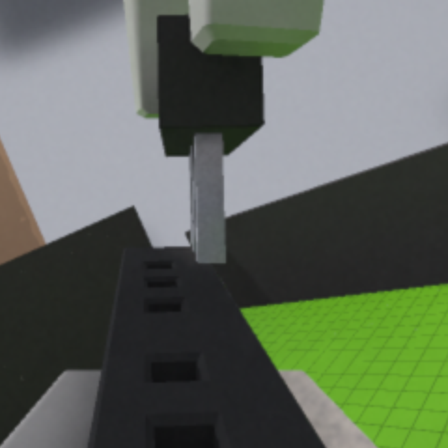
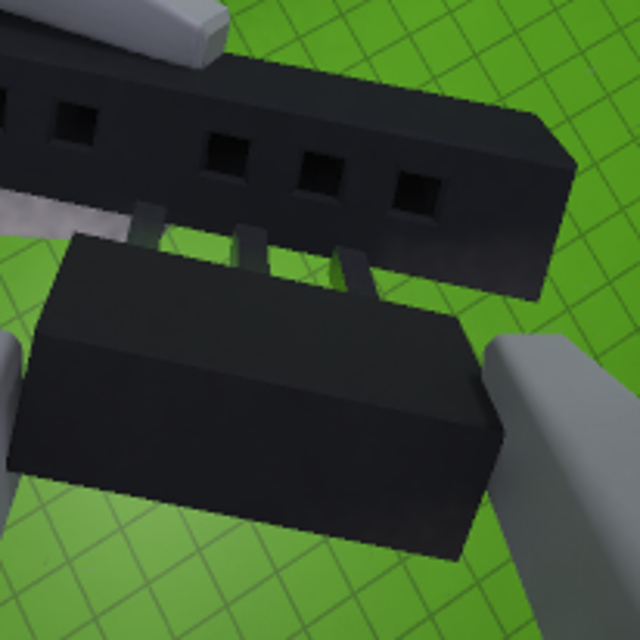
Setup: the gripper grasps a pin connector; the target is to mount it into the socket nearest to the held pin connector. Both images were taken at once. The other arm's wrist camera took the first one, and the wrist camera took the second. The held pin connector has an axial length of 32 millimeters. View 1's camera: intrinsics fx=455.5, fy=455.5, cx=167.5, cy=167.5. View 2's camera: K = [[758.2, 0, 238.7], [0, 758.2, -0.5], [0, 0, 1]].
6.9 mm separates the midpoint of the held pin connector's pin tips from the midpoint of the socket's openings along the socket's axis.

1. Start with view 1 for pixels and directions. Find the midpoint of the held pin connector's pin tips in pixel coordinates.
(205, 251)

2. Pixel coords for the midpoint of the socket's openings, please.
(162, 281)

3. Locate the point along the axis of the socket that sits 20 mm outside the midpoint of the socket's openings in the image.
(160, 168)

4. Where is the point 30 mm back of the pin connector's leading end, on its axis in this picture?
(200, 67)

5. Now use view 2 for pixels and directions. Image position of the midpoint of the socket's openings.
(321, 176)

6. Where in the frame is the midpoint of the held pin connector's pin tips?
(247, 239)

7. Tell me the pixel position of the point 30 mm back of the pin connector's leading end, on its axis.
(255, 437)

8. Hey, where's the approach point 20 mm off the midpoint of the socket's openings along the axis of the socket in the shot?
(321, 262)

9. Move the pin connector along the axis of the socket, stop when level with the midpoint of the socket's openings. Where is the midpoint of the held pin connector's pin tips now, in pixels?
(252, 212)

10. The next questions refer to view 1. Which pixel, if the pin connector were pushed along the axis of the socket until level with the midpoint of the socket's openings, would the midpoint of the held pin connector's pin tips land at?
(205, 293)

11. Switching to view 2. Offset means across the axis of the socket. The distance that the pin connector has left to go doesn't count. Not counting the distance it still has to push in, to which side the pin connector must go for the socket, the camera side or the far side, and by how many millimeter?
To the camera side, 5.8 mm.

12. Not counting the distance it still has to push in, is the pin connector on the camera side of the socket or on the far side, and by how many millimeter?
On the far side, 5.8 mm.

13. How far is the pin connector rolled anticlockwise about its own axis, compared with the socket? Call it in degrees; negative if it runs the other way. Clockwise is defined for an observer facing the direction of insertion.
-4

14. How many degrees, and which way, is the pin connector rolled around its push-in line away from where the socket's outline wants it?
4° clockwise.

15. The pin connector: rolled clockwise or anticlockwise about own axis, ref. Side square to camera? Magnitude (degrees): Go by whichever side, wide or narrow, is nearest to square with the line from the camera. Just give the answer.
Clockwise, 16 degrees

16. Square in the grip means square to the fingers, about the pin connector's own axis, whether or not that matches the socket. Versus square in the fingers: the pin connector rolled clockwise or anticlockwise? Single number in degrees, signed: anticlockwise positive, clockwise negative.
-13

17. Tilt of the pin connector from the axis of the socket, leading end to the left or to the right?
Left

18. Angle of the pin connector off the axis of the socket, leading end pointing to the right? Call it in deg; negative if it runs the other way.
-6

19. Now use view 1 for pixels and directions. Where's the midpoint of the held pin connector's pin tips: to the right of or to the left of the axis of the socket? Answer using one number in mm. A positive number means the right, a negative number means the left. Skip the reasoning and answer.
7.3

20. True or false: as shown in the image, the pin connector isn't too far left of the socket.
True
